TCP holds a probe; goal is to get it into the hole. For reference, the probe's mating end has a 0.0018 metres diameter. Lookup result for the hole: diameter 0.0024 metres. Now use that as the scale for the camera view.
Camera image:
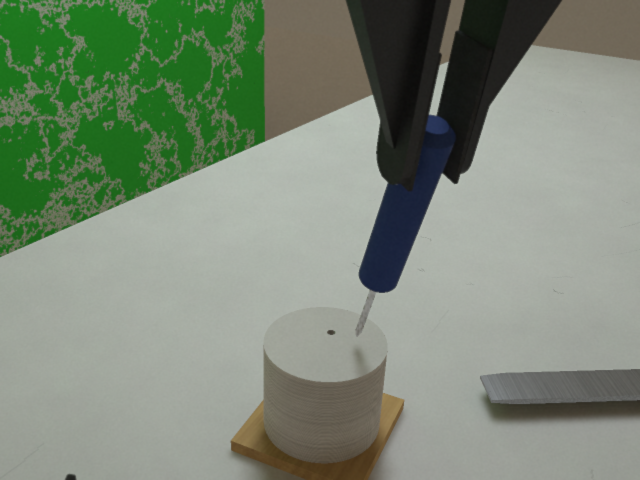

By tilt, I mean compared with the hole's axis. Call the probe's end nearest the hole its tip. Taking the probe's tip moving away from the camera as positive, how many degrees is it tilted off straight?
19°

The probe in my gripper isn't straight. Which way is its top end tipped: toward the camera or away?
Toward the camera.

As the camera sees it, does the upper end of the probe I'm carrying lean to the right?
Yes

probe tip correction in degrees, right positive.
9

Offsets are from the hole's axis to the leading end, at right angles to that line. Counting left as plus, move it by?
7.2 mm

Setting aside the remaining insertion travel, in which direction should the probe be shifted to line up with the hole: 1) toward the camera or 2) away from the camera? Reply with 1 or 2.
2

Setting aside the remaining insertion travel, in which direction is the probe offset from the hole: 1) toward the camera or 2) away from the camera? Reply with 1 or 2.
1
